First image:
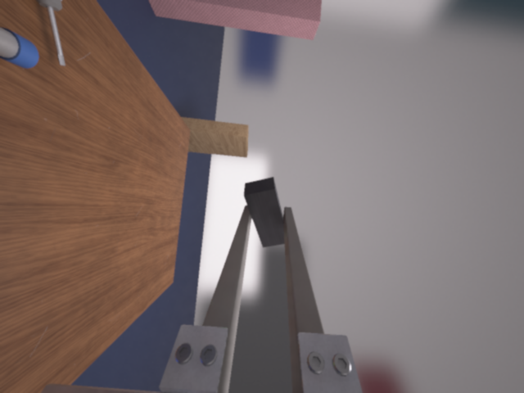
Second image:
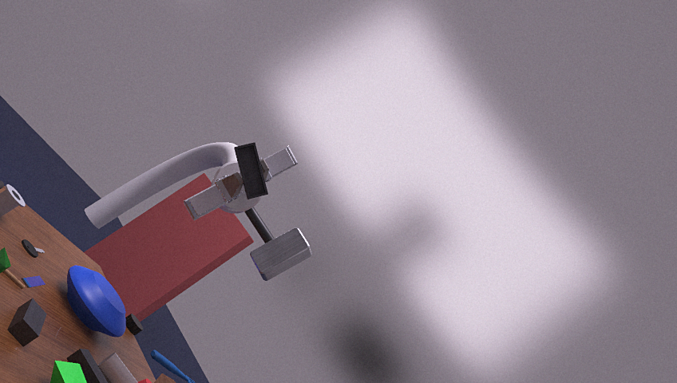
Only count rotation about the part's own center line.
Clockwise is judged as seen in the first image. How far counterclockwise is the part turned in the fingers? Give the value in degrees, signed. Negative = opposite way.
14
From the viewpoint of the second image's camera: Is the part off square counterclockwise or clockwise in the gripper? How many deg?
clockwise, 14 deg
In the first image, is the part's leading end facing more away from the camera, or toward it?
away
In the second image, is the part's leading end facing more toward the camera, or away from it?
toward
